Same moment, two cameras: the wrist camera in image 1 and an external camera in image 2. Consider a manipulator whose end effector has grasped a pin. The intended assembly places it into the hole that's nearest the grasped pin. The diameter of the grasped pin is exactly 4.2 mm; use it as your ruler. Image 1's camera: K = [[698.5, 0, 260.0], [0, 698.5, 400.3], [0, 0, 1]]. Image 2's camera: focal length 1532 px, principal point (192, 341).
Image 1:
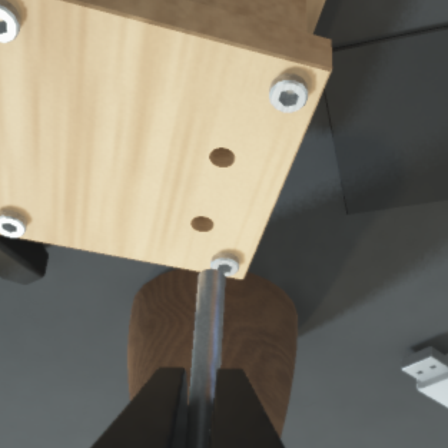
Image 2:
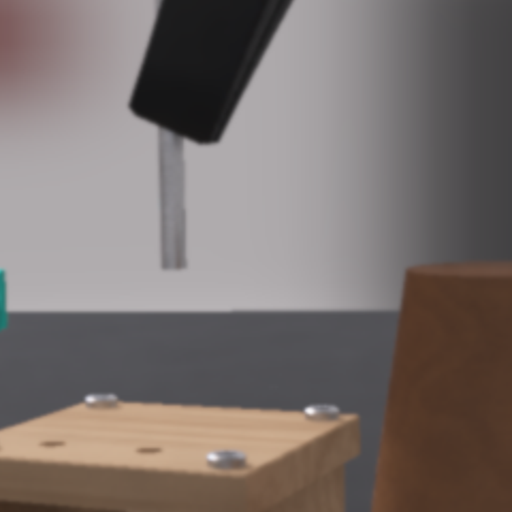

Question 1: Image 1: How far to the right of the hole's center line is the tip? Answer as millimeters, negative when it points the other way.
0
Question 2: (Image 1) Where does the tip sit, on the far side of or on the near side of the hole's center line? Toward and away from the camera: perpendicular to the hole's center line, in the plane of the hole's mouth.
near side
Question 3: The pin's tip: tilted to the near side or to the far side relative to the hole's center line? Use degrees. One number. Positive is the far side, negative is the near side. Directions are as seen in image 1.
0
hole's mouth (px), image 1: (222, 157)
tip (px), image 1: (212, 277)
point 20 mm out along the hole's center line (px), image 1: (216, 244)
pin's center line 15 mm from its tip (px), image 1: (206, 360)
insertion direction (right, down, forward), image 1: [0.02, -0.89, 0.46]
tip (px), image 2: (173, 268)
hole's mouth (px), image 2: (149, 450)
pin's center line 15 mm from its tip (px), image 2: (171, 176)
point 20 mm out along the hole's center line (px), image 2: (146, 331)
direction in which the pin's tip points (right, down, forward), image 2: [0.02, 0.99, 0.12]
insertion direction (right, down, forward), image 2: [0.02, 0.99, 0.12]
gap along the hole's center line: 30 mm
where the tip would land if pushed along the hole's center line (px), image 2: (177, 450)
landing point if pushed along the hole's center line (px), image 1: (221, 136)
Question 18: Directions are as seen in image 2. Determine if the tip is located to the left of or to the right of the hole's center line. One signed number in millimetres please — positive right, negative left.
5
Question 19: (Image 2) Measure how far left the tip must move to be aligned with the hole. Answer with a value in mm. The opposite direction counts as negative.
5
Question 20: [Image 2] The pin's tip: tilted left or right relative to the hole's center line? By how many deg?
0 degrees
